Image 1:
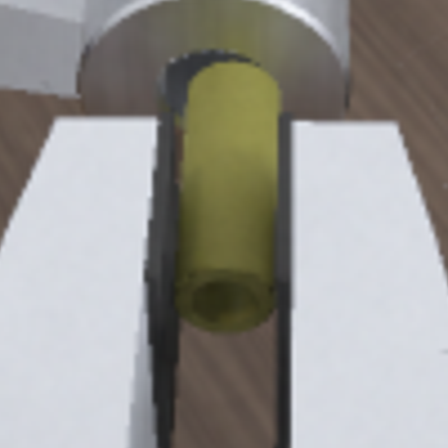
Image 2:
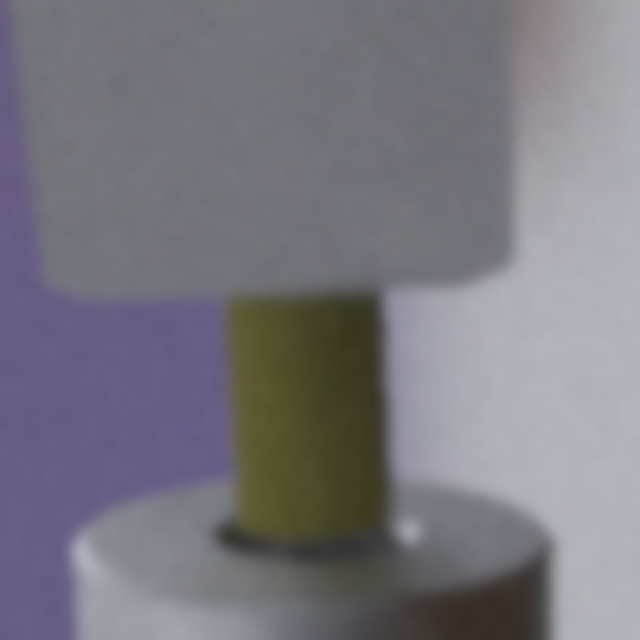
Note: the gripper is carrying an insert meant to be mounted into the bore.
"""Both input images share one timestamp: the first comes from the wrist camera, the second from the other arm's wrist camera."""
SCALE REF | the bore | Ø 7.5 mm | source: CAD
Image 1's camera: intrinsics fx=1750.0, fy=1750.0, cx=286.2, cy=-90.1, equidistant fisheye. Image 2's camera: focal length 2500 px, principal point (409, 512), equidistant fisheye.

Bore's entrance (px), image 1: (213, 93)
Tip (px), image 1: (233, 96)
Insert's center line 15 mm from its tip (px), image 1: (226, 250)
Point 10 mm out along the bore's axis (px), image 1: (210, 197)
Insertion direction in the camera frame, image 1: [-0.01, -0.62, 0.79]
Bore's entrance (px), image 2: (314, 533)
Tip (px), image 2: (314, 516)
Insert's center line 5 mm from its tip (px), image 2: (308, 399)
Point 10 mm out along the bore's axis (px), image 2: (312, 291)
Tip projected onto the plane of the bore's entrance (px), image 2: (315, 523)
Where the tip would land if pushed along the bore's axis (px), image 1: (233, 93)
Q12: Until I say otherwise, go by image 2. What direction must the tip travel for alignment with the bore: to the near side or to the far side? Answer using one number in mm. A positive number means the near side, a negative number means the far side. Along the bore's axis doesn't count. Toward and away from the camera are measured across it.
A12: +1.4
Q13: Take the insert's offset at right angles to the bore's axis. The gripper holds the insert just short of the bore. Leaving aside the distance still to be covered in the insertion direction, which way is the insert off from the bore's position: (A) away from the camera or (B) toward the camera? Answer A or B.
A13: A
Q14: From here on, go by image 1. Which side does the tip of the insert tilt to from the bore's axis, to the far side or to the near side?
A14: Far side
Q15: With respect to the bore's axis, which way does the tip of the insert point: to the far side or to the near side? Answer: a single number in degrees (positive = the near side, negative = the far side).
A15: -2.3
